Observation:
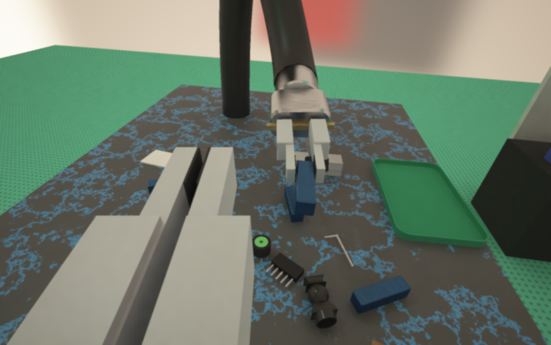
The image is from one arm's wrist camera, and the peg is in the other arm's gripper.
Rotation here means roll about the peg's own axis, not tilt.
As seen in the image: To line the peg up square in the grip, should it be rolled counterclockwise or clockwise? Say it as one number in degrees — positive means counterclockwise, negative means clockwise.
+5
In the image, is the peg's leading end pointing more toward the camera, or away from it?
toward
